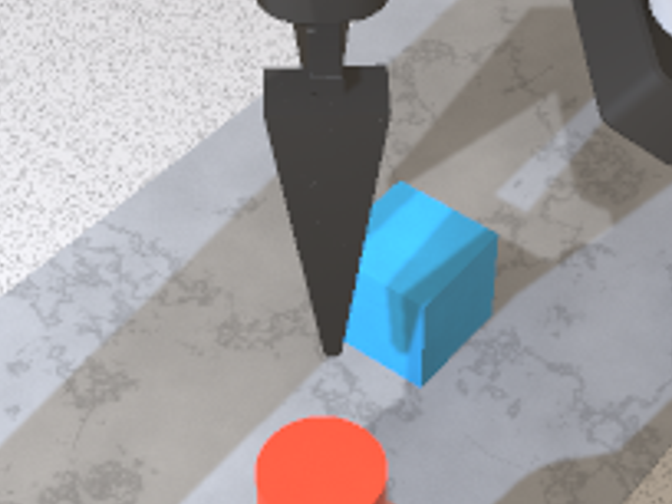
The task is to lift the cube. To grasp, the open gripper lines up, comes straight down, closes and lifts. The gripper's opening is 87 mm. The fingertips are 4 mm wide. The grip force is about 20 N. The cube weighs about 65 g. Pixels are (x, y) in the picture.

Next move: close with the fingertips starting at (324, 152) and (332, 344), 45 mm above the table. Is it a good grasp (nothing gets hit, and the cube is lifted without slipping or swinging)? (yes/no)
no
